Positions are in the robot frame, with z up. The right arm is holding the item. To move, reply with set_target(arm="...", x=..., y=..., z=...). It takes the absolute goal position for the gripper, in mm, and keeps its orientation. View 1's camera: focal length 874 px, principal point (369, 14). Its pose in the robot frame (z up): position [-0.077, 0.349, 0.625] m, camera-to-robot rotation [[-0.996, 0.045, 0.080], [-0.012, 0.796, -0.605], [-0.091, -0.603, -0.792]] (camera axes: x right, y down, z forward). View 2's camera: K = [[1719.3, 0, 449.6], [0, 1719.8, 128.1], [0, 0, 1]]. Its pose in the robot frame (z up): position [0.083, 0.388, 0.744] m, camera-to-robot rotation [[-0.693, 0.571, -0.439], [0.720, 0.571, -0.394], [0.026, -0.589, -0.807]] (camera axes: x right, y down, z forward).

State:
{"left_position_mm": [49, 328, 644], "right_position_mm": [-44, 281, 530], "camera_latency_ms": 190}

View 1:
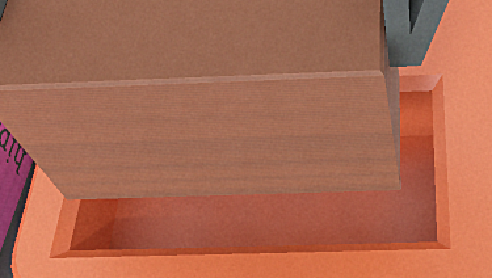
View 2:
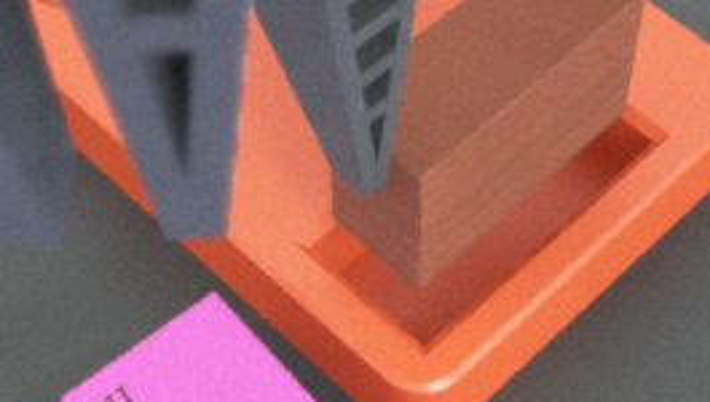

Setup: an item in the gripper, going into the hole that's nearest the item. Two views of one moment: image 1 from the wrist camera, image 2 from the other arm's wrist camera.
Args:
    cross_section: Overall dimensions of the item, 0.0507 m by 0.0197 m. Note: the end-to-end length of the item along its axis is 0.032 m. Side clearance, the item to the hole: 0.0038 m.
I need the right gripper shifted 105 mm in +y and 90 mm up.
set_target(arm="right", x=-44, y=386, z=620)
